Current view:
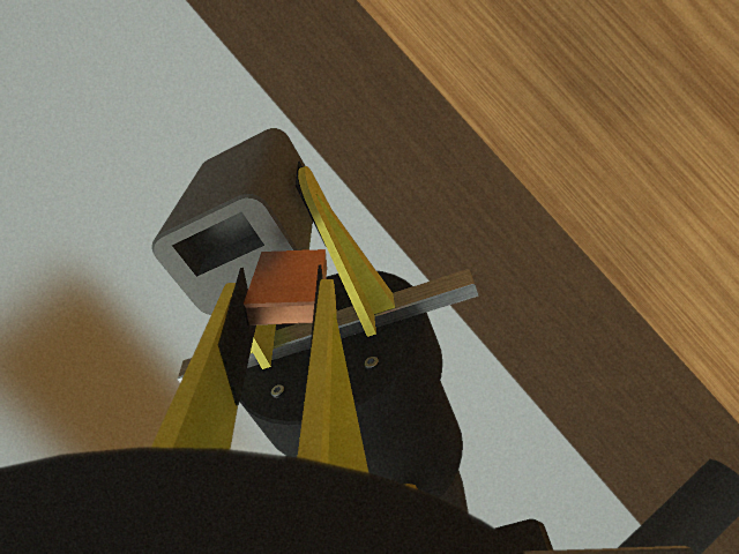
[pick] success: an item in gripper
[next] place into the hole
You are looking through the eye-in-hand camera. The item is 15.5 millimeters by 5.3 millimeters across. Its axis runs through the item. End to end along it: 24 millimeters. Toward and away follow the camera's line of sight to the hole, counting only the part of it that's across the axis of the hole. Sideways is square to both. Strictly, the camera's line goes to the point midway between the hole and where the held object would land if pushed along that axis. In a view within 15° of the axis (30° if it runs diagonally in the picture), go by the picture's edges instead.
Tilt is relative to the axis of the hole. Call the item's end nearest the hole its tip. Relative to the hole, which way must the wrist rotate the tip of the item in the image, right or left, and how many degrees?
Left, 1.8 degrees
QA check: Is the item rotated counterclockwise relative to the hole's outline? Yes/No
No
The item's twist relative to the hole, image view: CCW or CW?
CW
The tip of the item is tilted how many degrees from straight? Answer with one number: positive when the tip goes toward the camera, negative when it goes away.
-1.6°
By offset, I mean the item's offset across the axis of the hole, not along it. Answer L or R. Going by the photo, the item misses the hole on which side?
R
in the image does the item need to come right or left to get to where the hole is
left
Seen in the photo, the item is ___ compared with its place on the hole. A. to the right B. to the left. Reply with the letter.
A
